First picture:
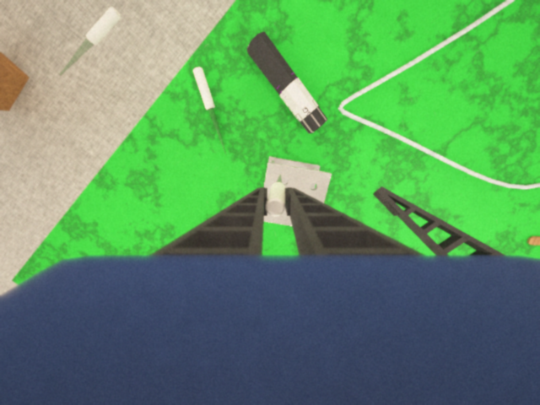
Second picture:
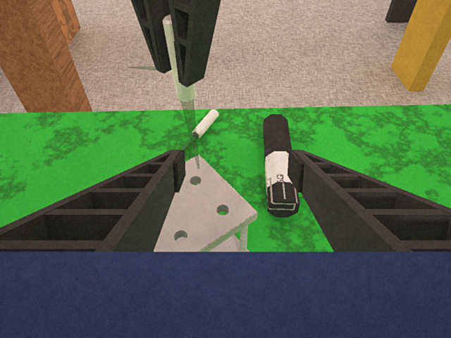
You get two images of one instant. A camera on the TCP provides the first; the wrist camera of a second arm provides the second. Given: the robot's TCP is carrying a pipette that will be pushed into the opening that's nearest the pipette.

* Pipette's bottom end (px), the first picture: (280, 175)
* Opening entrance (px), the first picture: (284, 181)
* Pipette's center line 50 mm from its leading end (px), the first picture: (278, 187)
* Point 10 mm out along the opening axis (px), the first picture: (284, 183)
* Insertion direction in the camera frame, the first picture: [0.02, -0.30, 0.95]
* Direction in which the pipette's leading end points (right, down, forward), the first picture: [0.08, -0.30, 0.95]
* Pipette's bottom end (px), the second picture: (198, 168)
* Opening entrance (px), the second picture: (195, 180)
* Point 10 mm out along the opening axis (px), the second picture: (194, 170)
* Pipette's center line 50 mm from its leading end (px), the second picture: (188, 104)
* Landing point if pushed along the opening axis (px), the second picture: (198, 171)
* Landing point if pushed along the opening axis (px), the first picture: (280, 174)
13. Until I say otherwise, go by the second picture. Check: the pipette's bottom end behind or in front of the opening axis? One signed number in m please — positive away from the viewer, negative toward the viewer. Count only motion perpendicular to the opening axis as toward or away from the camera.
0.008
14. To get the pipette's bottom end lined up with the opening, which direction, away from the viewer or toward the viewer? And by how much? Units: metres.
Toward, 0.008 m
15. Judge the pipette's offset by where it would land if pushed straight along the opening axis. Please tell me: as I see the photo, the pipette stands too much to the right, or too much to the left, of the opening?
Too much to the right
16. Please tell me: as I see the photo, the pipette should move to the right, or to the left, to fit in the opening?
To the left
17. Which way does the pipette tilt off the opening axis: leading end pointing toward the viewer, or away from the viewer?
Toward
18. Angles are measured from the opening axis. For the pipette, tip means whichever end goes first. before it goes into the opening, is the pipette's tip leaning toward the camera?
yes
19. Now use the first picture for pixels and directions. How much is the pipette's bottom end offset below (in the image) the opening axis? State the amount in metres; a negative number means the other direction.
-0.007
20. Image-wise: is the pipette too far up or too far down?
Too far up
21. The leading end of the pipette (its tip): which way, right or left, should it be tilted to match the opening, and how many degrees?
Left, 3°
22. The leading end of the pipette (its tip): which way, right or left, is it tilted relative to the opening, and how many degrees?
Right, 3°
